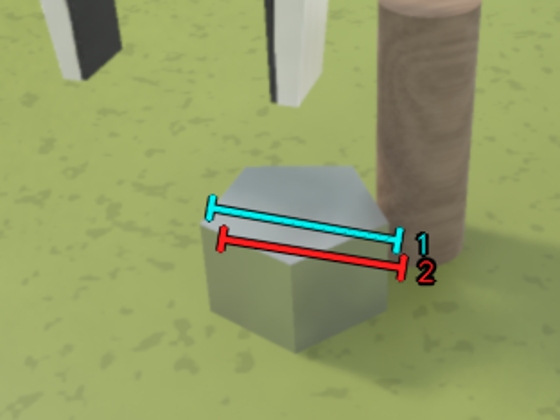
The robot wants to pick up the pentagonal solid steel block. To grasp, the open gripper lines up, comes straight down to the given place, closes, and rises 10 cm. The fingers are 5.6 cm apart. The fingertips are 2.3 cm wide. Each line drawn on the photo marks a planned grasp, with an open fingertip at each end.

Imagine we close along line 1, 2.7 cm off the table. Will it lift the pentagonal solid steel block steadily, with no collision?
Yes
